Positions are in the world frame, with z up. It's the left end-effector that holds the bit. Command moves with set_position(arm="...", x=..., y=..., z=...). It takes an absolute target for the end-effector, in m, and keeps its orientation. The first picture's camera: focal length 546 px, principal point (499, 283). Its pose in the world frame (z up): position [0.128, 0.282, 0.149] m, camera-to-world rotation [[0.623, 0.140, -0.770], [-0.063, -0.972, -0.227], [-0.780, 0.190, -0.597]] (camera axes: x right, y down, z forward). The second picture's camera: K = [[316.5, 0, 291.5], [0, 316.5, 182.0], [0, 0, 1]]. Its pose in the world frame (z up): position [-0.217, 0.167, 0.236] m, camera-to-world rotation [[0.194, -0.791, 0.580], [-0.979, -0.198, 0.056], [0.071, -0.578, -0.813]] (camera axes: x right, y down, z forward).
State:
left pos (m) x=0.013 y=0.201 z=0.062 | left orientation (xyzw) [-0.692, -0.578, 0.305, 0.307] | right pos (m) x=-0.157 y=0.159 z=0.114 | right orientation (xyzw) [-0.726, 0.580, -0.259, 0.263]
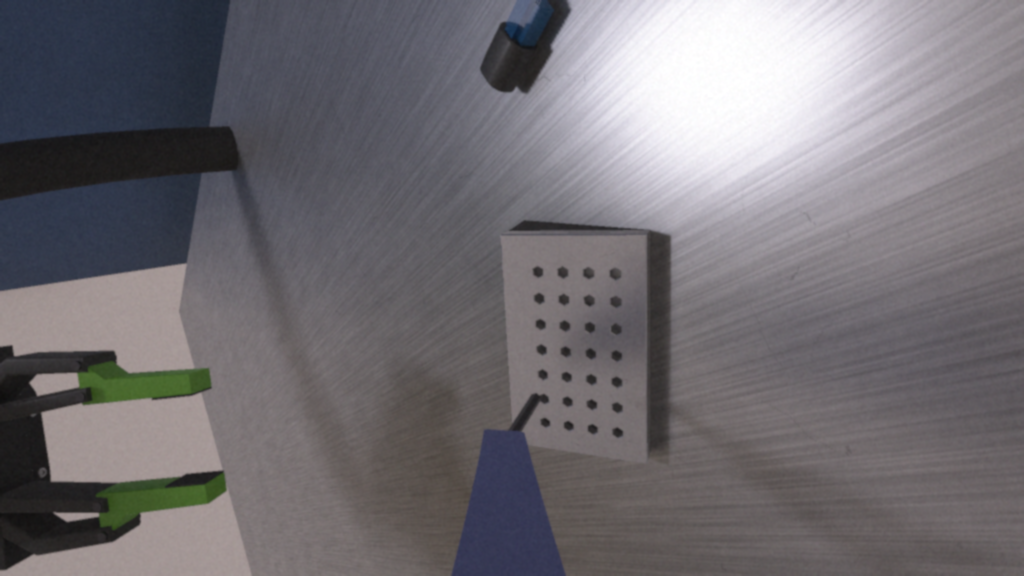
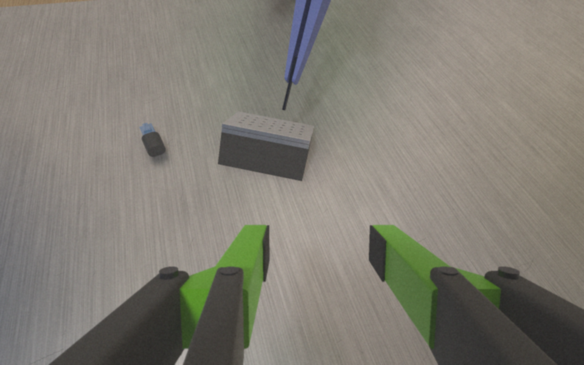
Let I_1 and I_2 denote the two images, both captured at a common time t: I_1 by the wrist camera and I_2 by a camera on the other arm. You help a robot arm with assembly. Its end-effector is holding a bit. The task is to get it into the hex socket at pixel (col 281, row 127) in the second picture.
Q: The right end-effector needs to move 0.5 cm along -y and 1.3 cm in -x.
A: set_position(arm="right", x=-0.170, y=0.154, z=0.114)
